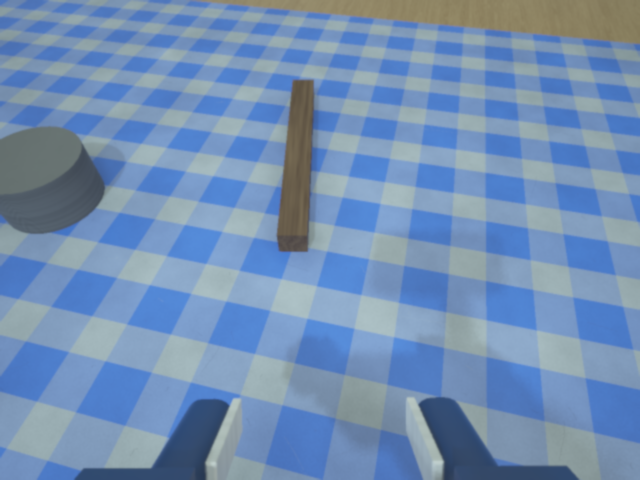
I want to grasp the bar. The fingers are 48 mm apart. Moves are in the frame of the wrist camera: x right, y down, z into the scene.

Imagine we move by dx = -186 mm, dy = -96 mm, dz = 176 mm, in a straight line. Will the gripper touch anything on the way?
Yes

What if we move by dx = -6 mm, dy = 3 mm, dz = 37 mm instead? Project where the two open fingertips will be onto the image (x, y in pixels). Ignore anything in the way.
(243, 382) and (369, 381)

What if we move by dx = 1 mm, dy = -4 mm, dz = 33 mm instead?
(262, 368) and (391, 367)

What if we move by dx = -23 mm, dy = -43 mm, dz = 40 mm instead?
(201, 261) and (324, 260)

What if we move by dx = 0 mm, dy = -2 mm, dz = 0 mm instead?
(242, 408) and (405, 407)

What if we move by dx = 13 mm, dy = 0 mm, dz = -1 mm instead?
(286, 416) and (451, 415)

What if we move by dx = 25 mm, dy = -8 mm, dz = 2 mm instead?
(328, 383) and (489, 382)

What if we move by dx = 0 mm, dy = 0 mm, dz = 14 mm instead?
(250, 396) and (396, 395)
